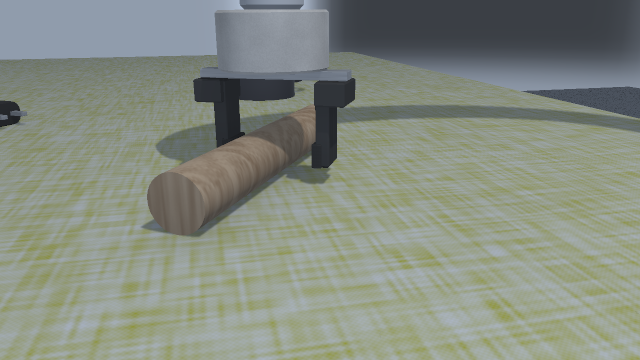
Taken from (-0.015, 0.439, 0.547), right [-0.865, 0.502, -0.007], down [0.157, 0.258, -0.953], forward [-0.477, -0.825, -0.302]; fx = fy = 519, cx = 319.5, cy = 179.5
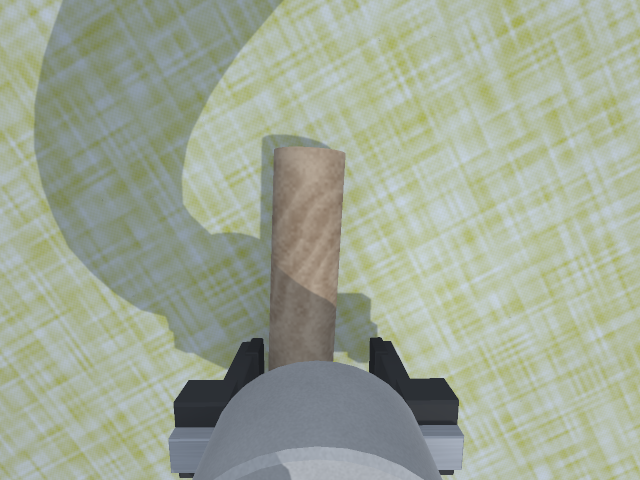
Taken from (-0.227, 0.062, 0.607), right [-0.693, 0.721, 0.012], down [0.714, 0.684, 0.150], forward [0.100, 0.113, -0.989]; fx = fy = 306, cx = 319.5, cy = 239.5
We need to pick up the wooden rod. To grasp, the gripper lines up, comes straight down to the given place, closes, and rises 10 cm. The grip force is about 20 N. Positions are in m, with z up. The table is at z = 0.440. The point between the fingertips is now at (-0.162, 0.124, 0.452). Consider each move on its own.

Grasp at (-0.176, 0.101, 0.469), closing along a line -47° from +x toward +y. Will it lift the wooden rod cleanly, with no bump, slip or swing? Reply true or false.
false

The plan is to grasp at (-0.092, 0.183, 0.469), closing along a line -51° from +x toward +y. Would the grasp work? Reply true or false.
false

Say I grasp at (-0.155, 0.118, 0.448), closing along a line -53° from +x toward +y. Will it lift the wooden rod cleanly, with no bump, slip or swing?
Yes

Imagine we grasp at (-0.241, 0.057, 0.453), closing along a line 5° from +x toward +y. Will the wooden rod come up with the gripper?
No.

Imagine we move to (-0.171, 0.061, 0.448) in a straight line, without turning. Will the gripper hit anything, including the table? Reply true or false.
true

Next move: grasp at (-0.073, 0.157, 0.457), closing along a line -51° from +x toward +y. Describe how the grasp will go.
A finger hits the wooden rod on the way in.

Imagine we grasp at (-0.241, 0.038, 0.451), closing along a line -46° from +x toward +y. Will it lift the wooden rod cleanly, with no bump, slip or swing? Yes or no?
Yes

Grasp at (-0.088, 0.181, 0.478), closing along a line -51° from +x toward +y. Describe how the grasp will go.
The fingers miss it, and close on air.

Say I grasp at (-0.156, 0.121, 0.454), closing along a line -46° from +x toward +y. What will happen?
It's held firmly, and lifts cleanly.

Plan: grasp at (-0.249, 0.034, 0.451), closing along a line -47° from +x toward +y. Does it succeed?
No.

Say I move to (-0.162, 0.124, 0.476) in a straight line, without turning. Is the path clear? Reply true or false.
true
